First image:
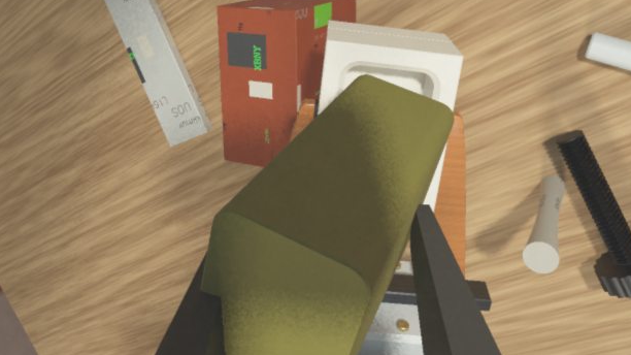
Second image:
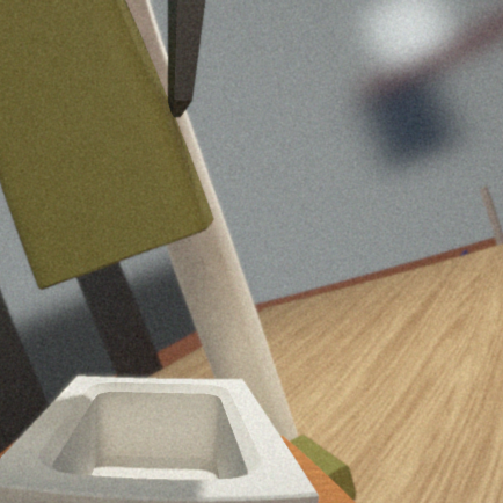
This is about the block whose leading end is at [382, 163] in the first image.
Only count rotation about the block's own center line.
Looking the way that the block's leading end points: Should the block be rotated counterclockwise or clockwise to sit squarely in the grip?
Counterclockwise
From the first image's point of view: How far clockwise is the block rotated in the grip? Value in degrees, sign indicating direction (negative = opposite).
14
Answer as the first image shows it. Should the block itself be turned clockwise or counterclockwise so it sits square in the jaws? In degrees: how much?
Counterclockwise, 14°
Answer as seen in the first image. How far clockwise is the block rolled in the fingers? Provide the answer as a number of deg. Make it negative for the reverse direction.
14
